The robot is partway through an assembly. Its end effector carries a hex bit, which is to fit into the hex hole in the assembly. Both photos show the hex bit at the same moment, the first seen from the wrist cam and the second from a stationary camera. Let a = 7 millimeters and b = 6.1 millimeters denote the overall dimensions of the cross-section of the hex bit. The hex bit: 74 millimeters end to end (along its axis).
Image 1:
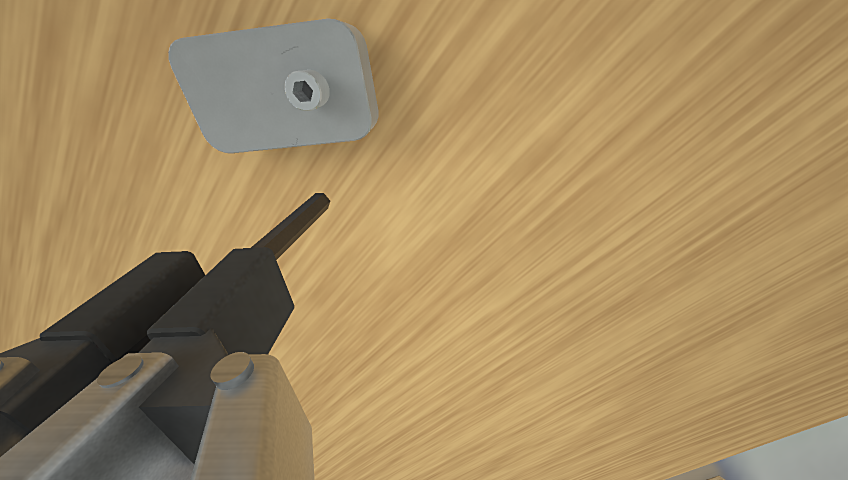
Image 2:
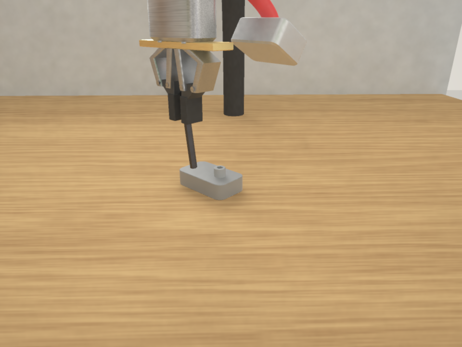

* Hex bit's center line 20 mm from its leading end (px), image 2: (191, 148)
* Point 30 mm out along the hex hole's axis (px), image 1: (258, 103)
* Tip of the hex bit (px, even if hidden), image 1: (322, 200)
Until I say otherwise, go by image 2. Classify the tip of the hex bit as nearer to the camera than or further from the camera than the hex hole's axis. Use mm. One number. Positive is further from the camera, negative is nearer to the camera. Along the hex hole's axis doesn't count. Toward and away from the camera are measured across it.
-24.1
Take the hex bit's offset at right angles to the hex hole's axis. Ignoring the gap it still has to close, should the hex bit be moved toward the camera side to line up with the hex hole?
No
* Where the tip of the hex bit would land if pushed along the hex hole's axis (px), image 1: (330, 190)
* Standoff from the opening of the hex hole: 9.8 mm
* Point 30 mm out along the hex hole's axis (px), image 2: (219, 140)
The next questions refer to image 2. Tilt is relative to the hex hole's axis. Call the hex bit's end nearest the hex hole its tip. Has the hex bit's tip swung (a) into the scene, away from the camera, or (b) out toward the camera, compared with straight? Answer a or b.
b
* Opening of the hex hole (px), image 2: (219, 167)
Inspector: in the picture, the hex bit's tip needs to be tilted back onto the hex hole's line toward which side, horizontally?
Left
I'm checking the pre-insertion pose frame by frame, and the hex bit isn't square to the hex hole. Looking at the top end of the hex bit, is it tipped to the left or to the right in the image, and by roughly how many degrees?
To the left, about 6°
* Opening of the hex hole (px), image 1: (302, 91)
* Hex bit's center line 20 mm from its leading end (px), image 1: (293, 226)
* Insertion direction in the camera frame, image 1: [0.02, -0.52, 0.86]
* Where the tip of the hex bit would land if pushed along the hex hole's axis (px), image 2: (194, 177)
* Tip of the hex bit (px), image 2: (193, 167)
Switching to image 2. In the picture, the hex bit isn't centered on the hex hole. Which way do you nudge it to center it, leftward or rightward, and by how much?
Rightward, 26.3 mm
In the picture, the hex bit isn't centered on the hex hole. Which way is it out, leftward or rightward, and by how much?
Leftward, 26.3 mm
